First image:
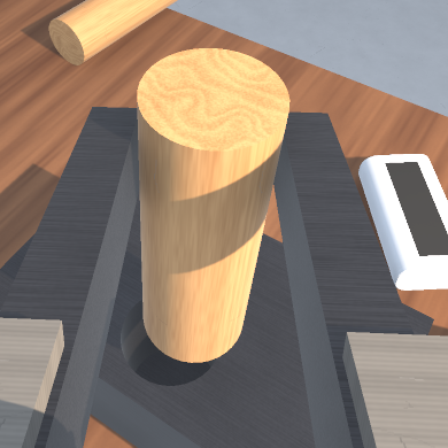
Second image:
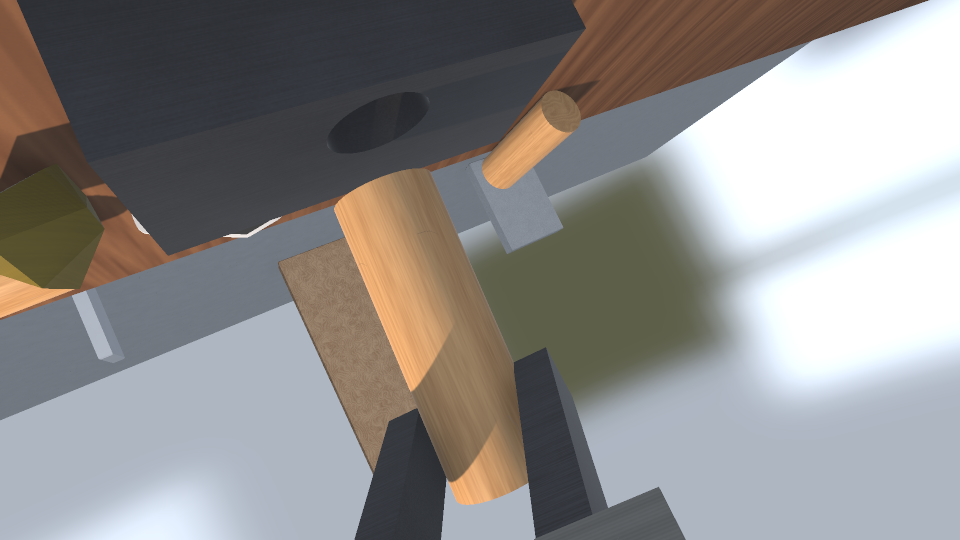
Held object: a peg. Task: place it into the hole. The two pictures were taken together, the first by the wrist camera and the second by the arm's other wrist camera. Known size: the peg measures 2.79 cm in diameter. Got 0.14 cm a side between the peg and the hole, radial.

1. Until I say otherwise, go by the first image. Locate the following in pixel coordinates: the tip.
[193, 314]
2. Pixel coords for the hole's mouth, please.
[171, 335]
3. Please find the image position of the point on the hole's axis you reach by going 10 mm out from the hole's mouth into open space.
[170, 319]
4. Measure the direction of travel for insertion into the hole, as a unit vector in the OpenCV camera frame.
[0.01, 0.70, 0.72]
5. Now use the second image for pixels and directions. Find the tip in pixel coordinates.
[383, 192]
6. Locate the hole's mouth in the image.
[379, 124]
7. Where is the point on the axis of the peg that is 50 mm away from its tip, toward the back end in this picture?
[456, 362]
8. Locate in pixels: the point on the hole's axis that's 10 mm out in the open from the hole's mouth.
[394, 156]
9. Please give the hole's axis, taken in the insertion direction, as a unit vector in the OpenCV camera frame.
[-0.44, -0.90, 0.07]
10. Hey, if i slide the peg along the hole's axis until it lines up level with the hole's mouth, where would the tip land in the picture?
[355, 134]
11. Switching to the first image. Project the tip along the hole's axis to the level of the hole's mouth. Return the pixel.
[193, 343]
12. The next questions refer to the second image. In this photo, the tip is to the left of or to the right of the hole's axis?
left
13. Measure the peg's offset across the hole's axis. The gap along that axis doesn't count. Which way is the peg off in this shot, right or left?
It's off to the left.
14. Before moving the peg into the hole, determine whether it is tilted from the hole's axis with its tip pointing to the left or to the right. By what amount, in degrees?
right, 2°
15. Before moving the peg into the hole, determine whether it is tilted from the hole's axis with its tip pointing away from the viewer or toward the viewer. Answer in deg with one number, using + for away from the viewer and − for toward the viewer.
0
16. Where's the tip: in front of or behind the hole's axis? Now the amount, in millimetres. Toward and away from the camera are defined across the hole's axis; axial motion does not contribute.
in front, 1.0 mm
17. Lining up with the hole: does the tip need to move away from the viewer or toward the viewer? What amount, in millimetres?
away, 1.0 mm
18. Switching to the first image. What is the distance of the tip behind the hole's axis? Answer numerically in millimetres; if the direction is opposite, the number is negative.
-2.9
